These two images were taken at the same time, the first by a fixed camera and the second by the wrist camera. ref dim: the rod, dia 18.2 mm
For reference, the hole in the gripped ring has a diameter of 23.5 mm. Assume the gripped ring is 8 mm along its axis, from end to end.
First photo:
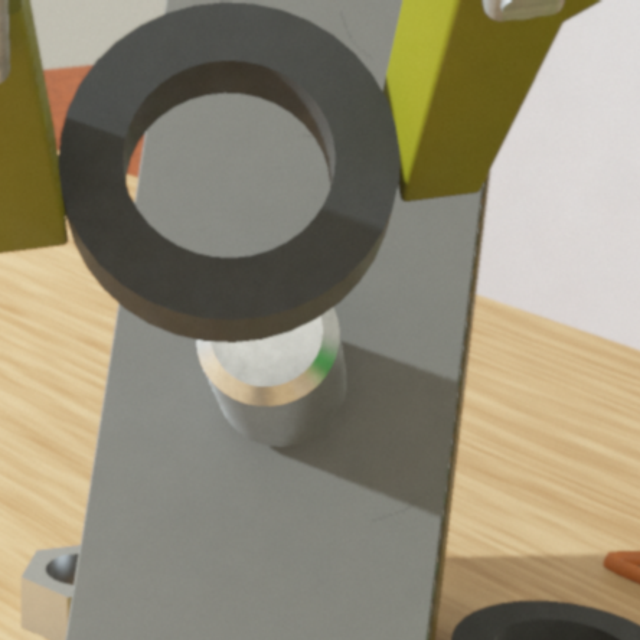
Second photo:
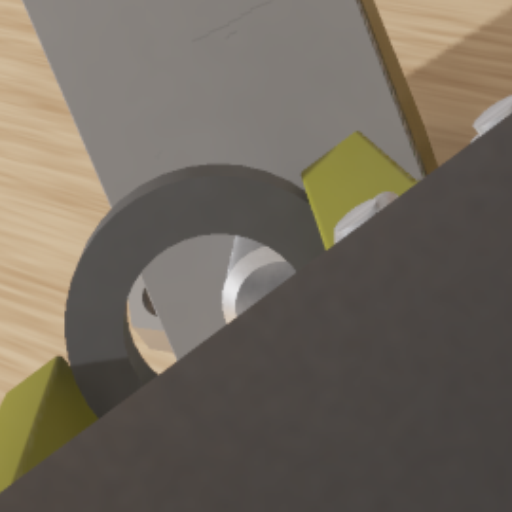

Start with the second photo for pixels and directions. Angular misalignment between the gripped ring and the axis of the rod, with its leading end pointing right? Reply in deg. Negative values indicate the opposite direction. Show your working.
Leading end at (218, 308)
10 mm back along its center line: (219, 332)
If it were straight, that would be at (211, 339)
The difference has a component of 6.2 px right
At about 8.29 px/mm, that's 6.2 / 8.29 = 0.7 mm
Its back end leans asin(0.7 / 10) = 4° that way, so its leading end points left
So: -4
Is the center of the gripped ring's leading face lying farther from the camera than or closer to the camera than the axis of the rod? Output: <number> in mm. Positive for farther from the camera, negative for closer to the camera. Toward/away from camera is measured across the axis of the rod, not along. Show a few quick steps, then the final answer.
The second photo: leading end at (218, 308), rod at (283, 307)
The first photo: leading end at (228, 187), rod at (266, 331)
Let g be the gap along the axis, d the offset away from the second photo's camera, and s the offset to the right in the second photo
s ≈ -8.7 mm
In the second photo it looks 1.0 mm out along the axis: 0.37 g + 0.93 d + 0.05 s = 1.0
In the first photo it looks 17.1 mm out along the axis: 0.3 g - 0.57 d - 0.77 s = 17.1
Solving: g = 21.4 mm, d = -7.0 mm
So: -7.0
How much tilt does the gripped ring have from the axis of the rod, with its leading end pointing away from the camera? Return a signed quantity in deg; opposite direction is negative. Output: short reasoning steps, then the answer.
Leading end at (218, 308)
10 mm back along its center line: (219, 332)
If it were straight, that would be at (211, 339)
The difference has a component of 7.9 px closer to the camera
At about 7.69 px/mm, that's 7.9 / 7.69 = 1.0 mm
Its back end leans asin(1.0 / 10) = 6° that way, so its leading end points farther from the camera
So: 6
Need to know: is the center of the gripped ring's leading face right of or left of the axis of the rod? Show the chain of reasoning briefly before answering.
Leading end at (218, 308), rod at (283, 307)
Gap along the axis ≈ 21.4 mm
Pushed straight on, it lands at (231, 252)
Its miss has a component of 60.6 px left
Scale that way ≈ 6.97 px/mm
Offset = 60.6 / 6.97 = 8.7 mm
So: left
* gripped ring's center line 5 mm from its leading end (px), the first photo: (228, 169)
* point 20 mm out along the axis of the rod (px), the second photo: (278, 365)
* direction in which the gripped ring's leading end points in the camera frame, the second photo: [0.00, -0.16, 0.99]
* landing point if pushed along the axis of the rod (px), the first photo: (246, 249)
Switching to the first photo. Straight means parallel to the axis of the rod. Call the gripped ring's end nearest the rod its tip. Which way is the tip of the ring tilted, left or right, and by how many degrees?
Left, 7 degrees
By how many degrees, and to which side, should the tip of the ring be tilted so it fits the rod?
7° to the right
